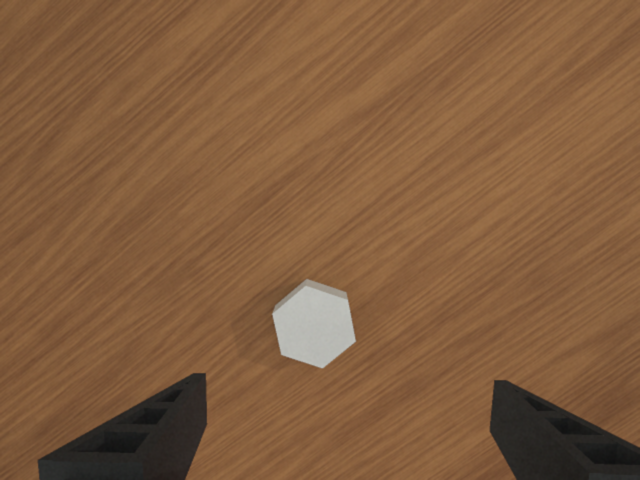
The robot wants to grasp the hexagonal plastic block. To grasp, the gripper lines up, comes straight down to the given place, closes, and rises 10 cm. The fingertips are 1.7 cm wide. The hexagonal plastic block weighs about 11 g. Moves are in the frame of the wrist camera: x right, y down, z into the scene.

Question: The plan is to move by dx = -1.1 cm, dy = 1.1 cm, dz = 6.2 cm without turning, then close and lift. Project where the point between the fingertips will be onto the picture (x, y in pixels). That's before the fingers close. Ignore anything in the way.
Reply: (316, 374)

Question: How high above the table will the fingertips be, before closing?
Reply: 1.0 cm

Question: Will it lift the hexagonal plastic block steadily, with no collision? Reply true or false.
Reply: false

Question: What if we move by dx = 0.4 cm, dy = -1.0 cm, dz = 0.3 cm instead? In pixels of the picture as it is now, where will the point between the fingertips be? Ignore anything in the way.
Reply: (361, 365)

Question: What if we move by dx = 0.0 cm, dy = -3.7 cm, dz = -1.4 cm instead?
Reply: (351, 288)

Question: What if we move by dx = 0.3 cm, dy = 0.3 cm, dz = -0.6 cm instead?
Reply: (360, 421)

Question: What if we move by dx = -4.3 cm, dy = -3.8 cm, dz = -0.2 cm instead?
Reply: (209, 279)

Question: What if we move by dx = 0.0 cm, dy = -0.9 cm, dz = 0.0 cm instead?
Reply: (348, 374)

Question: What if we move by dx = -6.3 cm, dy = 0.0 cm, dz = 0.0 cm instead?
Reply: (148, 402)

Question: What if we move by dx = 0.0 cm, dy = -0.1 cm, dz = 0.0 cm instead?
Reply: (349, 399)
